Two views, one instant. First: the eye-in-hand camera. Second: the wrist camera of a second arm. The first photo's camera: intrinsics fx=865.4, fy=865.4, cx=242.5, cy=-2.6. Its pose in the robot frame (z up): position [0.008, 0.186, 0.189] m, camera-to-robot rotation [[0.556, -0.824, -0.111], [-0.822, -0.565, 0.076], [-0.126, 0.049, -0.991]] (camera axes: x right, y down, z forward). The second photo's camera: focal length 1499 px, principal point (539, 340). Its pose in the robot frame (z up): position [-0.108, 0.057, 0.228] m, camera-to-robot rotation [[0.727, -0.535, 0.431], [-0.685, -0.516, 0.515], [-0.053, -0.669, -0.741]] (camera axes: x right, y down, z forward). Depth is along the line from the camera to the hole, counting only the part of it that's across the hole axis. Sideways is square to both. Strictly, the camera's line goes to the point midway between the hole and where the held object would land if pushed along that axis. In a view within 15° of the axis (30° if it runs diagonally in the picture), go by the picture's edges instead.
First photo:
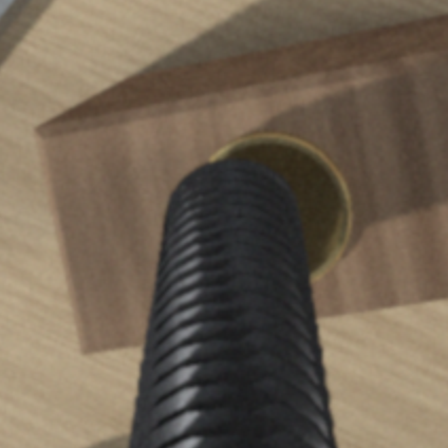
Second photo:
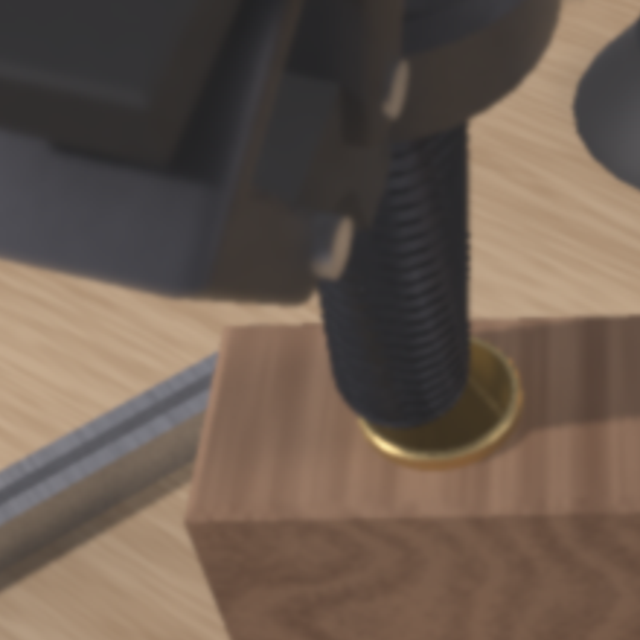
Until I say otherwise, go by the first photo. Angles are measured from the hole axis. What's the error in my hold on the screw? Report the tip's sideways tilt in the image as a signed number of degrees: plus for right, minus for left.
-11°
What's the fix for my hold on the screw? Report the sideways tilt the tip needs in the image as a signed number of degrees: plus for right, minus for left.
11°
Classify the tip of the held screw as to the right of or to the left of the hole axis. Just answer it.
left
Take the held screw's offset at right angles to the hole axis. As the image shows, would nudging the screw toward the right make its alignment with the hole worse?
No
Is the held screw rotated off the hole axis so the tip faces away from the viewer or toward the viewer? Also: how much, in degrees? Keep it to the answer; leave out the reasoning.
8° toward
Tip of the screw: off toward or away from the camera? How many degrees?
Toward, 8°
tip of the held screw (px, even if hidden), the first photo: (232, 217)
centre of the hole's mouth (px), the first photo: (270, 214)
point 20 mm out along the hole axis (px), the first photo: (255, 261)
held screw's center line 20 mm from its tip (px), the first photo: (232, 297)
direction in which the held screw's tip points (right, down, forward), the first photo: [-0.01, -0.25, 0.97]
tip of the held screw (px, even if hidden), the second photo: (401, 370)
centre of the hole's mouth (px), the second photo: (438, 392)
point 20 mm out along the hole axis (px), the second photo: (423, 296)
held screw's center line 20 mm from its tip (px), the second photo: (395, 298)
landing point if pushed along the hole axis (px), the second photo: (404, 385)
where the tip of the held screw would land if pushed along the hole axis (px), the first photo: (235, 210)
